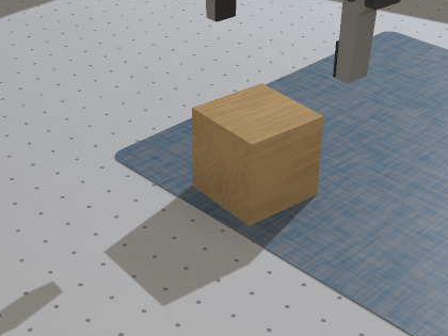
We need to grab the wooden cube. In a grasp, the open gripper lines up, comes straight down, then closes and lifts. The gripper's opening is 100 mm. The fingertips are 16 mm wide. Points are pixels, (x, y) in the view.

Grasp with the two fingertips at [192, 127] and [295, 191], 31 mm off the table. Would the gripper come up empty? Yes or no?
No
